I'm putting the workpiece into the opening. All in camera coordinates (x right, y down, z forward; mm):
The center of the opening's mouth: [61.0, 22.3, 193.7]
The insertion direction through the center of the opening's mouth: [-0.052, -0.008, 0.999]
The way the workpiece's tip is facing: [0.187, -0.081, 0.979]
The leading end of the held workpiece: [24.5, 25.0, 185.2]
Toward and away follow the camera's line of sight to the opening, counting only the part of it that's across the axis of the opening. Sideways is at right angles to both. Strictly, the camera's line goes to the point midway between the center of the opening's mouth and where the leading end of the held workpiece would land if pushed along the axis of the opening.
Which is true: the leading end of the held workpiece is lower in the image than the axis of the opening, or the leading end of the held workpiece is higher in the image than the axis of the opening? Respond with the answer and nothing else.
lower

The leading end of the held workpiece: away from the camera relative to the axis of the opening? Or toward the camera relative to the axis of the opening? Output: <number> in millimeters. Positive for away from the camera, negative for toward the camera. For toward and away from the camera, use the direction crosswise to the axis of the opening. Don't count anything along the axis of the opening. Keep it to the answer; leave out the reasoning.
-32.1

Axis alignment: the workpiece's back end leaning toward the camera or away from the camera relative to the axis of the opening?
toward

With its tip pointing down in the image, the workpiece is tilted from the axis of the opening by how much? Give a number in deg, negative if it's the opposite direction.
-10
